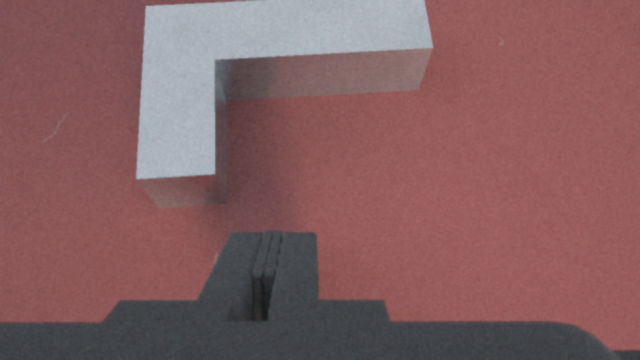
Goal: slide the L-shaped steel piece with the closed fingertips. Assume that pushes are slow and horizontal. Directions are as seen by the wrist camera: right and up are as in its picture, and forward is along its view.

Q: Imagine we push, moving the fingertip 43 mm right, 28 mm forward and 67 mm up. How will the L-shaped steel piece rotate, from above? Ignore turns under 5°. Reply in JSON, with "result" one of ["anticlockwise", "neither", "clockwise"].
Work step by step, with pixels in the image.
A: The push goes from [273, 263] to [412, 44].
In the image, it goes mostly up.
The center of mass is at [259, 74]. Projected to the push's height, it's at [260, 78].
The push's line passes right of the center of mass.
Pushing up, right of the center of mass, turns it counterclockwise.
Answer: {"result": "anticlockwise"}

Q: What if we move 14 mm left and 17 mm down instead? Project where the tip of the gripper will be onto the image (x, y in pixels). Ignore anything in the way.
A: [222, 324]

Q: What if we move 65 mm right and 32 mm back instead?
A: [560, 286]

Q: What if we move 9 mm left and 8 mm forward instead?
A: [246, 259]
